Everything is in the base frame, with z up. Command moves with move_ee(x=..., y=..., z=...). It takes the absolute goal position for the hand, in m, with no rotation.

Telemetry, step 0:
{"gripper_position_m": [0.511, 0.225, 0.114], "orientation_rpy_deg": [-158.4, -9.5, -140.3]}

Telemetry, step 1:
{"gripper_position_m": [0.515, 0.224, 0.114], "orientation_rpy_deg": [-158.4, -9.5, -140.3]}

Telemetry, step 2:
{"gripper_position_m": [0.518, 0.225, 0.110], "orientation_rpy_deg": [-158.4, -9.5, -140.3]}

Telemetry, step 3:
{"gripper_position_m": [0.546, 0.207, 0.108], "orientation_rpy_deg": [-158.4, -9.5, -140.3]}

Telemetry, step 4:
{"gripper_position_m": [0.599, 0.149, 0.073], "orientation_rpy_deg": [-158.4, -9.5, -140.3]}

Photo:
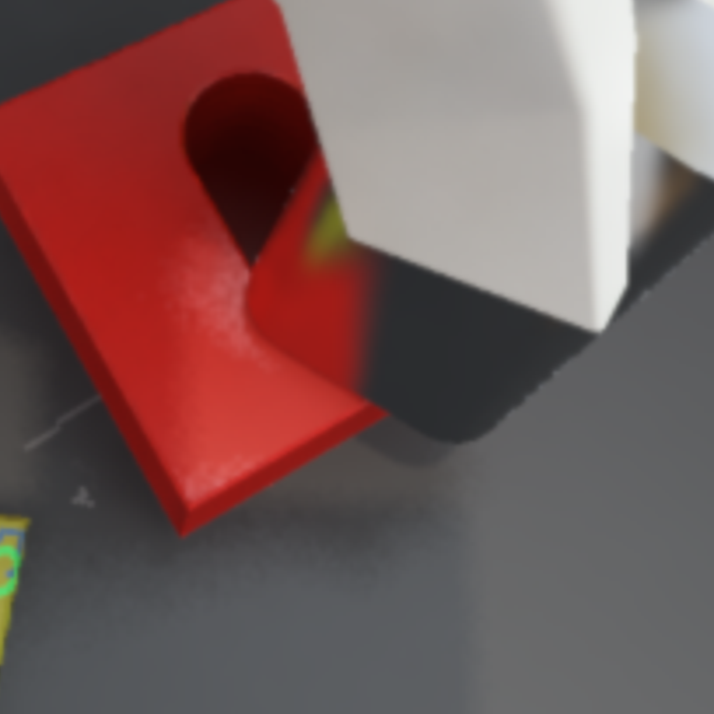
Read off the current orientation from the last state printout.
[-158.4, -9.5, -140.3]
